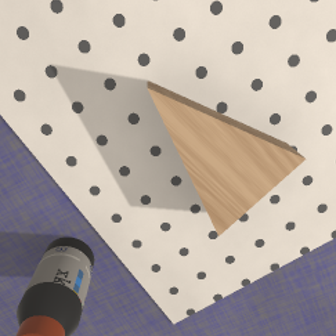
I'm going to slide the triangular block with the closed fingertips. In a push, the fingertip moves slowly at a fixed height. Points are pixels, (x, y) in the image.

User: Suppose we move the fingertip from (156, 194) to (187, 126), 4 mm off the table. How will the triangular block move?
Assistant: It slides, and turns clockwise by about 30° (seen from above).
